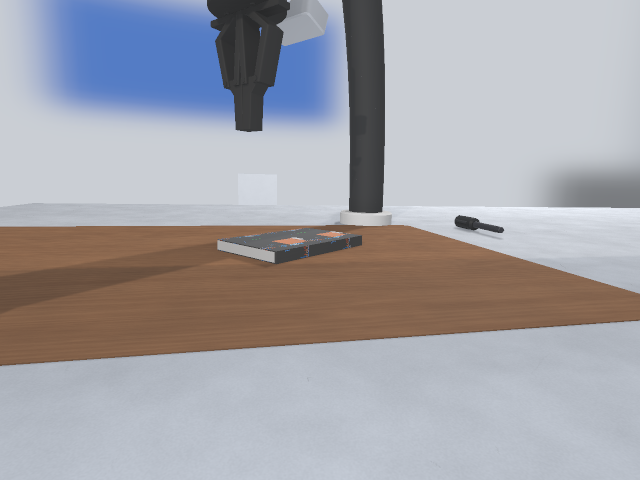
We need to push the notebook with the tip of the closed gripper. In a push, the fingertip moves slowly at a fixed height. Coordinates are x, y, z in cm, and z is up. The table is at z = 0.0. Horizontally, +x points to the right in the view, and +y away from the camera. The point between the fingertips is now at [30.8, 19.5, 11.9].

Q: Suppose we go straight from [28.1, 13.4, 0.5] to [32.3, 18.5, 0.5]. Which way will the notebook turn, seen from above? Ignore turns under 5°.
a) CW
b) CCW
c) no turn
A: c
